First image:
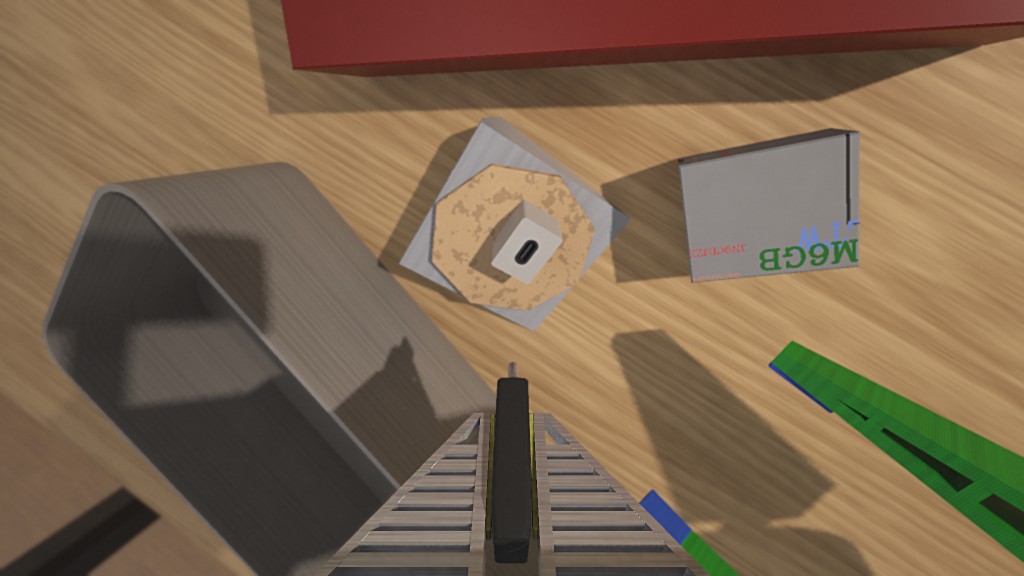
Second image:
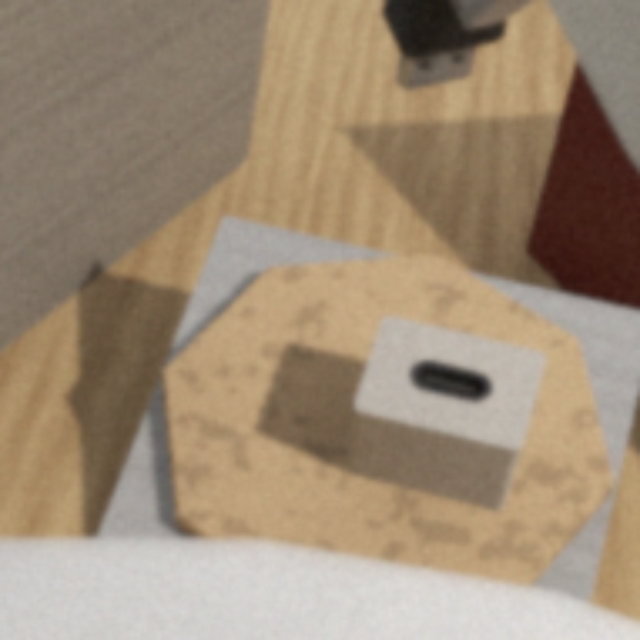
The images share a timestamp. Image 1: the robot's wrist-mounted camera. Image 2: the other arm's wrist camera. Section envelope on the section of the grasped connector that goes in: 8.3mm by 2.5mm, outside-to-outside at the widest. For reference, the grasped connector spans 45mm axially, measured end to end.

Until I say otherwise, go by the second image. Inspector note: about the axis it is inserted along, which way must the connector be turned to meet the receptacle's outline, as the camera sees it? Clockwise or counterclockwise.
clockwise
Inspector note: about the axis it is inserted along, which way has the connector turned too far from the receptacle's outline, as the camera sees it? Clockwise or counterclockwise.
counterclockwise
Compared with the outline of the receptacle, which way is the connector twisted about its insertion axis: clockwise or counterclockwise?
It's twisted counterclockwise.
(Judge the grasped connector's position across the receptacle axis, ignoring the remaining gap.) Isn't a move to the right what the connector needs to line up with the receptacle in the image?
Yes
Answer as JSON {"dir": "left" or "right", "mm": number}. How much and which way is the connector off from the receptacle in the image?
{"dir": "left", "mm": 9}
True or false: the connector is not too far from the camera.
False
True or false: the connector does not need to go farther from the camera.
True
